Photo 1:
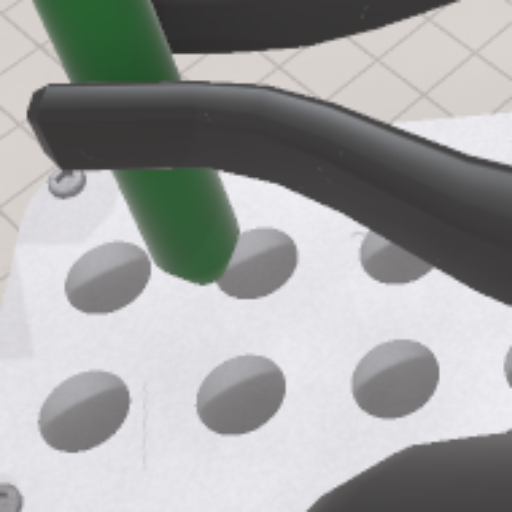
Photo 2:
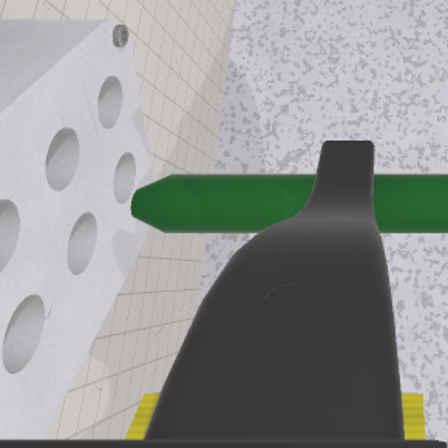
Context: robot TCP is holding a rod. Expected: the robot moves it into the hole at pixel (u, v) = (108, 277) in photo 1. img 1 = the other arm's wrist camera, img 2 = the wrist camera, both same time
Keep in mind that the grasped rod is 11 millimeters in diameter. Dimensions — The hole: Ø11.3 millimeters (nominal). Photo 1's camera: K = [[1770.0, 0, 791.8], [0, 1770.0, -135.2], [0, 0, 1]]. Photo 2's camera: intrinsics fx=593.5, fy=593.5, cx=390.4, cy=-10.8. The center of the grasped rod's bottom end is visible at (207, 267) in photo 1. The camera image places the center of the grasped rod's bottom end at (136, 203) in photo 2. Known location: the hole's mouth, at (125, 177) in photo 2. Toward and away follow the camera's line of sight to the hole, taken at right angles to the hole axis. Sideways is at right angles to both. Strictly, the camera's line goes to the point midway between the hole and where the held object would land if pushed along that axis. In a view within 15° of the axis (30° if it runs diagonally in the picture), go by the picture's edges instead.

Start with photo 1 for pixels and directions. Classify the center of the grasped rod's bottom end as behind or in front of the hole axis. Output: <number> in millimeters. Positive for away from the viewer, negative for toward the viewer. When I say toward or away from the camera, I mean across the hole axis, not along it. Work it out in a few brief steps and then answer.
Photo 1: tip at (207, 267), hole at (108, 277)
Photo 2: tip at (136, 203), hole at (125, 177)
Let g be the gap along the axis, d the offset away from photo 1's camera, and s the offset to the right in photo 1
s ≈ 11.4 mm
In photo 1 it looks -4.7 mm out along the axis: 0.6 g + 0.8 d - 0.03 s = -4.7
In photo 2 it looks 2.7 mm out along the axis: 0.92 g + 0.36 d - 0.17 s = 2.7
Solving: g = 10.2 mm, d = -13.1 mm
=> -13.1
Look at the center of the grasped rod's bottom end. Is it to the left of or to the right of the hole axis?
Right
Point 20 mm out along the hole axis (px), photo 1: (65, 192)
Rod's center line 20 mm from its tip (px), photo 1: (168, 177)
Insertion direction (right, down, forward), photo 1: [0.00, 0.70, 0.71]
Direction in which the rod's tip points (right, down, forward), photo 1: [0.00, 0.70, 0.71]
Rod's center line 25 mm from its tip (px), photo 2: (263, 203)
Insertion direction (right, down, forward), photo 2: [-1.00, 0.00, 0.00]
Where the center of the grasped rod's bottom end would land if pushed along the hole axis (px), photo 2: (85, 203)
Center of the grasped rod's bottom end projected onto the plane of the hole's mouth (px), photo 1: (224, 308)
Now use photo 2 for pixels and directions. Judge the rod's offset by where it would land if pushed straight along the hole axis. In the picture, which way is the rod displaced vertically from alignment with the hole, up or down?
Down
